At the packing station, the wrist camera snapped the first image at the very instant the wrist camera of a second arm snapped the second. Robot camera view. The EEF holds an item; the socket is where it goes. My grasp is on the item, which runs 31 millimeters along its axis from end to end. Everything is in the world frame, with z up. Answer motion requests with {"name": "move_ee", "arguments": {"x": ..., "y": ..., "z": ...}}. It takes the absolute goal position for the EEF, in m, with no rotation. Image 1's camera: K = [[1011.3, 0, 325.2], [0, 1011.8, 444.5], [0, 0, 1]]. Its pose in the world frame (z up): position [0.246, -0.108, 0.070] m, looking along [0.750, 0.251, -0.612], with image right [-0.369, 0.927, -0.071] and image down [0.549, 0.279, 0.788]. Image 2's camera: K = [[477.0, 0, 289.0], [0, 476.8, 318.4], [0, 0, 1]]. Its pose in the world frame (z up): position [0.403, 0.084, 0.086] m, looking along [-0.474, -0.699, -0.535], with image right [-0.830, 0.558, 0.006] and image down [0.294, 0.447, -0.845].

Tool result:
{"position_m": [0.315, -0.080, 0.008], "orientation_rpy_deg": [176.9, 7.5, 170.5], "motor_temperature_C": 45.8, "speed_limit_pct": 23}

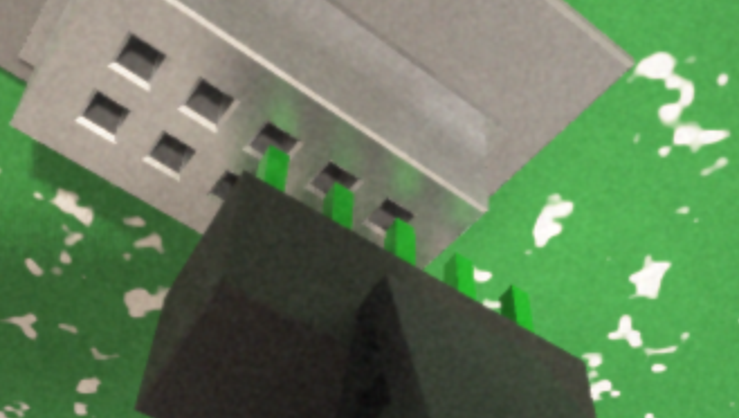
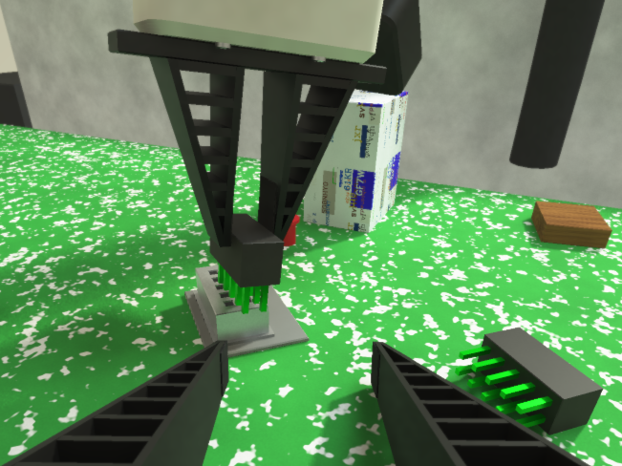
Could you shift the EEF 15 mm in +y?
{"name": "move_ee", "arguments": {"x": 0.315, "y": -0.065, "z": 0.008}}
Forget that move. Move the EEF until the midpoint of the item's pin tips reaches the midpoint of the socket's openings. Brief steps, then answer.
Now at [0.315, -0.080, 0.008]
Move by [-0.003, -0.016, -0.003]
x: 0.315 - 0.003 = 0.312
y: -0.080 - 0.016 = -0.096
z: 0.008 - 0.003 = 0.005
Answer: {"name": "move_ee", "arguments": {"x": 0.312, "y": -0.096, "z": 0.005}}
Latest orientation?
[176.9, 7.5, 170.5]
